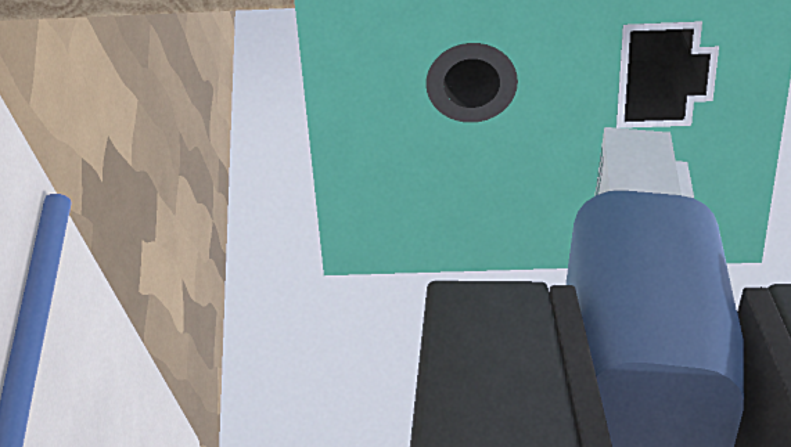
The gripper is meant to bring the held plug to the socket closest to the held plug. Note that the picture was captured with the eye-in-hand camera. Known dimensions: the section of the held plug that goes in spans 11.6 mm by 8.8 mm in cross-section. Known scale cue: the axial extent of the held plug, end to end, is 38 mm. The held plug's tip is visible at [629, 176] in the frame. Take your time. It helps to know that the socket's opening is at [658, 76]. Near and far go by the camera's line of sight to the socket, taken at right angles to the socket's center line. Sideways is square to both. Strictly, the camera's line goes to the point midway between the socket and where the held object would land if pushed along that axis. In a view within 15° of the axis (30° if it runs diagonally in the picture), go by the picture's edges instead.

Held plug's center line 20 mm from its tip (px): [642, 294]
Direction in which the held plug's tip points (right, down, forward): [0.13, -0.51, 0.85]
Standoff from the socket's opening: 18.2 mm
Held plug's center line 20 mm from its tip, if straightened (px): [665, 301]
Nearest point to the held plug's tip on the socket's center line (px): [690, 162]
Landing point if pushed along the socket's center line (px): [604, 89]
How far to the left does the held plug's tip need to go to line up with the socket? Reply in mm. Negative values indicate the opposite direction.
-6.3
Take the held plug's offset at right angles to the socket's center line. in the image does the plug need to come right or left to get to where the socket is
right
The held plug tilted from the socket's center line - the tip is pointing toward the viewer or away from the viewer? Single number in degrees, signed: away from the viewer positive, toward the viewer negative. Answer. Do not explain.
4
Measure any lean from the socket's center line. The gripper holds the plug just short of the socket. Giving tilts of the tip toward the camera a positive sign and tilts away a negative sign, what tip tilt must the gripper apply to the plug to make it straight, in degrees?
+4°
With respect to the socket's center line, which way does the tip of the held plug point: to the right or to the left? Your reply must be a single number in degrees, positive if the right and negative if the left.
5
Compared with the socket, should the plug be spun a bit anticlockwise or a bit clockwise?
anticlockwise
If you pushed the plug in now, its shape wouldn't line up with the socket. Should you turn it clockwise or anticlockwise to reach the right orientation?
Turn it anticlockwise.
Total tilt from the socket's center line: 6 degrees
